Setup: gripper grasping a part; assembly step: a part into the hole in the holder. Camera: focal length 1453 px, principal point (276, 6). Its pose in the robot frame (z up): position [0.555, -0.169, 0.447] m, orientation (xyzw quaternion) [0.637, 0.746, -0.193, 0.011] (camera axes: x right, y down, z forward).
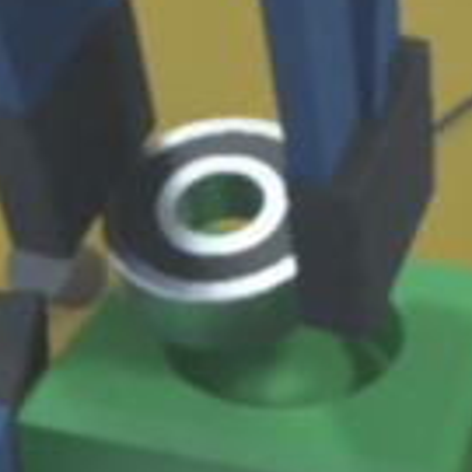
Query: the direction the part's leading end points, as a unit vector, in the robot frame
[0.57, -0.01, -0.82]
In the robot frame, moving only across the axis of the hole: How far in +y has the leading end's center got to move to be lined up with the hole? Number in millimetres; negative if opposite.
+7.8
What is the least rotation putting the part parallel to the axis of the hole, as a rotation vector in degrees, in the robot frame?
[0, -17, 1]
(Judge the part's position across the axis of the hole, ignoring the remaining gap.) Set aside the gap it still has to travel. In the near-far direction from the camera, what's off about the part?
It's too far from the camera.
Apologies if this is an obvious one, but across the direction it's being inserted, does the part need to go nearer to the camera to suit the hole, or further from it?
nearer
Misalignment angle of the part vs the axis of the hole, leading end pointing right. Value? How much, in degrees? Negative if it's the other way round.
+5.1
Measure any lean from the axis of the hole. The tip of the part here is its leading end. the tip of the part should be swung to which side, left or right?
left
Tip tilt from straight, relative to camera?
16.0° away from the camera.
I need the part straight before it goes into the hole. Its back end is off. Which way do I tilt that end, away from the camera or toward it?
Away from the camera.
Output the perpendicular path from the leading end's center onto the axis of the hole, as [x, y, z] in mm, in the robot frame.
[2.5, 7.8, 3.1]
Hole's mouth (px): (281, 329)
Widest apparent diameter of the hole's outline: 245 px
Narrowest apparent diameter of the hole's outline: 147 px
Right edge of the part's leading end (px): (347, 242)
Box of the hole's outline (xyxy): [159, 261, 404, 408]
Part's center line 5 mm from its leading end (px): (224, 224)
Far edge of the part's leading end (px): (226, 168)
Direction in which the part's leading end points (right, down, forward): [0.10, 0.77, 0.63]
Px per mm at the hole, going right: 8.5
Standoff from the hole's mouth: 6.6 mm
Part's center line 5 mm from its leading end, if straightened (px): (228, 217)
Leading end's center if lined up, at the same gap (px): (281, 282)
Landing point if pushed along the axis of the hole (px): (231, 299)
